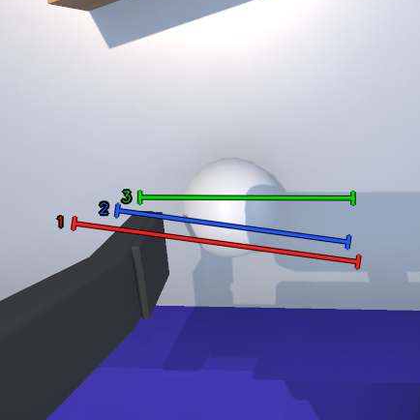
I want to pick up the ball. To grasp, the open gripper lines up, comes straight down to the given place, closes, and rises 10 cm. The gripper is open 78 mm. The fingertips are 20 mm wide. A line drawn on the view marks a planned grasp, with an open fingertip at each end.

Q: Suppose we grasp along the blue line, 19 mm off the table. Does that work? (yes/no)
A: yes
